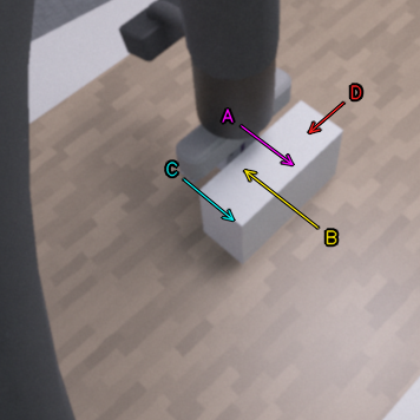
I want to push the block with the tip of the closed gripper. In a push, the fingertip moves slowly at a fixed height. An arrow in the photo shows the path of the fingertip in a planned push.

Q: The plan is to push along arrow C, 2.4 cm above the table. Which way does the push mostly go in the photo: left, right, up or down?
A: right

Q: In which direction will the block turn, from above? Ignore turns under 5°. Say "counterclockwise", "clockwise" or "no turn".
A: counterclockwise
